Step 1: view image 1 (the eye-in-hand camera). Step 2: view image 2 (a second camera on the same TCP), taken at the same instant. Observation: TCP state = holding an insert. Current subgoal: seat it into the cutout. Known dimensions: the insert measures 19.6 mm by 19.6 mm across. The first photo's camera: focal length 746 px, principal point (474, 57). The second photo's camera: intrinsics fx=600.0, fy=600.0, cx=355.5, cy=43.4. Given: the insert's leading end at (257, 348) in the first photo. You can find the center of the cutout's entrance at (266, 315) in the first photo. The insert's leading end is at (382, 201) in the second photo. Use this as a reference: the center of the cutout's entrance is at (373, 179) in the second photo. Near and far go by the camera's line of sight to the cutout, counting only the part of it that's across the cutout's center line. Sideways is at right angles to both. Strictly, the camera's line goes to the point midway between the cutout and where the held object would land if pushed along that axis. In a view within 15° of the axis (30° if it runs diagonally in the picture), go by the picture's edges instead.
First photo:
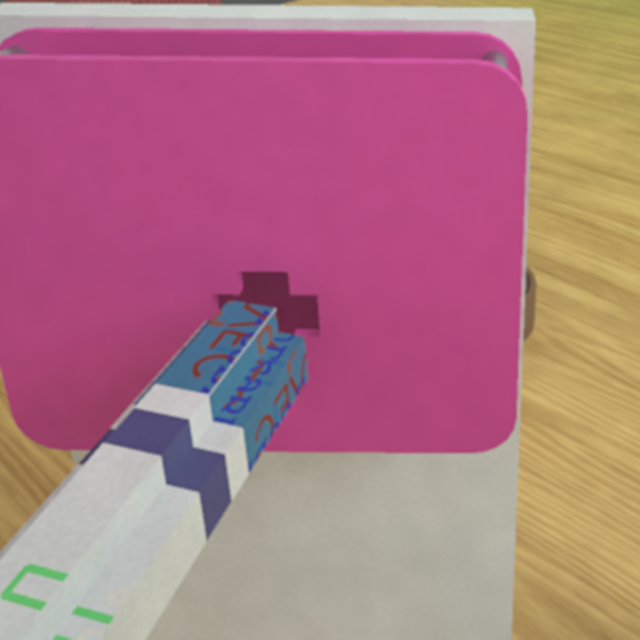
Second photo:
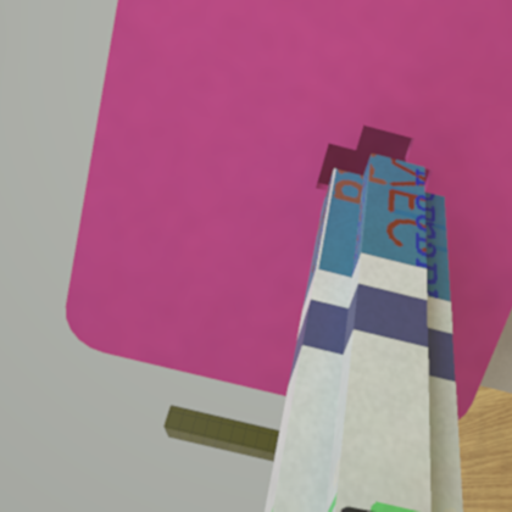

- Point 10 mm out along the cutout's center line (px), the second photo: (374, 207)
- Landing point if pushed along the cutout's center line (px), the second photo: (381, 181)
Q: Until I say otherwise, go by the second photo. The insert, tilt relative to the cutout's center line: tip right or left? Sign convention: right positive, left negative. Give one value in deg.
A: +4
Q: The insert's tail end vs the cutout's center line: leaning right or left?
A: Left
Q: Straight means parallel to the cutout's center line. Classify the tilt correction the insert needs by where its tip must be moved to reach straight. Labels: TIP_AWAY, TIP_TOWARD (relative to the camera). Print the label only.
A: TIP_AWAY
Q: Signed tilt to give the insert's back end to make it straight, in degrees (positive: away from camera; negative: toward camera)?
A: -13°
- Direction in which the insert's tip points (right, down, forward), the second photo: [0.09, -0.48, 0.87]
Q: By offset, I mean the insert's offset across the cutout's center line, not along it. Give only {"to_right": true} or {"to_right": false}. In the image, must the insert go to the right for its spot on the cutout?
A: {"to_right": false}
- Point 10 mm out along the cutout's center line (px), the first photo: (252, 352)
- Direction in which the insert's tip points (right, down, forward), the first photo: [0.24, -0.32, 0.92]
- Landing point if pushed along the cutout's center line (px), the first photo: (267, 322)
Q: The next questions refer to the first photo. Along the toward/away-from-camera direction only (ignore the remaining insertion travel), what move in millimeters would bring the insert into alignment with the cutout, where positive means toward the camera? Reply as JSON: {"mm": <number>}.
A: {"mm": 1.3}
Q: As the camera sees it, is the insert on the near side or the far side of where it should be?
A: the far side
